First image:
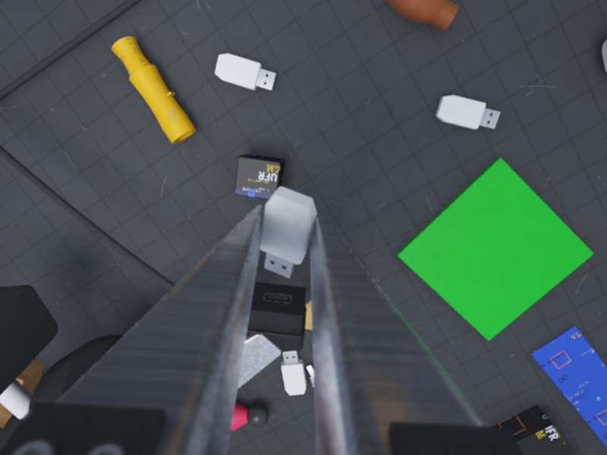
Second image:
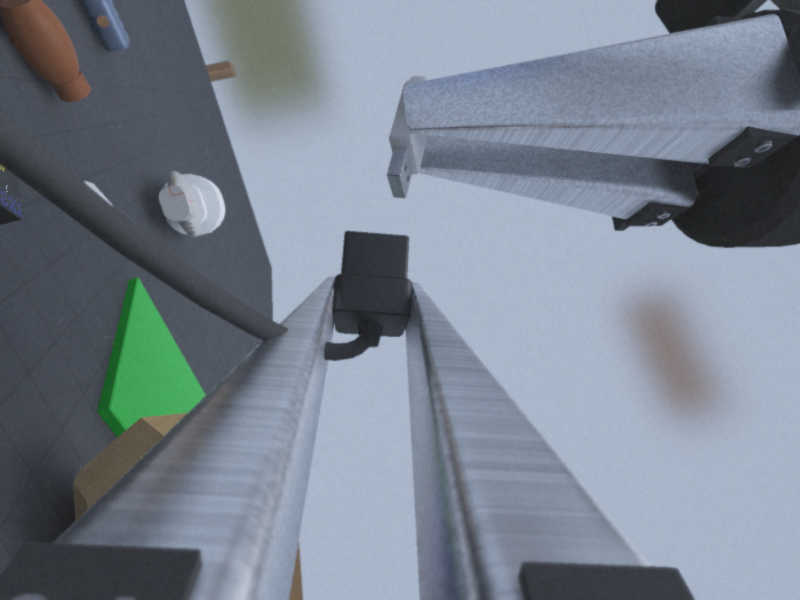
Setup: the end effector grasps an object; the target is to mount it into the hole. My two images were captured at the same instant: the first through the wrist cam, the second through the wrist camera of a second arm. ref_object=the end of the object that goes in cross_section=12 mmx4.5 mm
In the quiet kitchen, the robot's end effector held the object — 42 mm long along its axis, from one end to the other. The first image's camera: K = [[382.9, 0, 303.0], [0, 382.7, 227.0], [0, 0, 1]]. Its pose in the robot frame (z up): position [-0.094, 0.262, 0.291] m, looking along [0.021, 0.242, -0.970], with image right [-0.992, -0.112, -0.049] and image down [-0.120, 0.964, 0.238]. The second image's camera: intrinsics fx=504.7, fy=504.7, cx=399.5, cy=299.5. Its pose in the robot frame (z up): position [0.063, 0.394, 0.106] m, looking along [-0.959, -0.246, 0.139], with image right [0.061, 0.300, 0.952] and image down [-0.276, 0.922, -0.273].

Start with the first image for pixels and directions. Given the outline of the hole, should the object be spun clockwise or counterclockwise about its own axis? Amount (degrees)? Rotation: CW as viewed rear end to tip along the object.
Counterclockwise, 15 deg

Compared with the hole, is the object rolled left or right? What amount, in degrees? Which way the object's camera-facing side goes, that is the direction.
Left, 15 deg

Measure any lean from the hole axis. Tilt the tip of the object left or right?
Right

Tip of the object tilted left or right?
Left

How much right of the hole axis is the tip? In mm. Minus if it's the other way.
-0.4

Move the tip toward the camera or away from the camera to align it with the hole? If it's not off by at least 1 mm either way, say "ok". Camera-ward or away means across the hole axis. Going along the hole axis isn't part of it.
Away

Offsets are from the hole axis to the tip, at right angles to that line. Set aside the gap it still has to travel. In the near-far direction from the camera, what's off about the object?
It's too near the camera.

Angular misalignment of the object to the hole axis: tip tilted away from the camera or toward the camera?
Away

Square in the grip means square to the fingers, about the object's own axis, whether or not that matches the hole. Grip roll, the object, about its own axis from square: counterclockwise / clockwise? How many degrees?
Clockwise, 19 deg

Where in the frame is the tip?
(278, 269)

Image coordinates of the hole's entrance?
(277, 297)

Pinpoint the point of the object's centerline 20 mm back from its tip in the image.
(285, 238)

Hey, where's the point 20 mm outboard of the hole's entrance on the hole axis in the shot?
(279, 265)

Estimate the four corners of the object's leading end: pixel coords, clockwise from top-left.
(267, 261), (293, 271), (289, 278), (263, 268)

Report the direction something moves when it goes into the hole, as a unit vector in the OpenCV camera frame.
[-0.09, 0.82, 0.57]

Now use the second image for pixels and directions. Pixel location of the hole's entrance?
(375, 249)

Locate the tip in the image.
(396, 187)

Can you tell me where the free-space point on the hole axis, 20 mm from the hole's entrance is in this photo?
(379, 191)

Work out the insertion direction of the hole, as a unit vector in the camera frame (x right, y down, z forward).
[-0.05, 0.96, -0.28]

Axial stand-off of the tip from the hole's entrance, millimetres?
22.1 mm

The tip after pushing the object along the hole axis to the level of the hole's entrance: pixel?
(392, 251)

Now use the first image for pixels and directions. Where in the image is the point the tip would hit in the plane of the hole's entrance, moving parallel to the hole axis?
(276, 306)
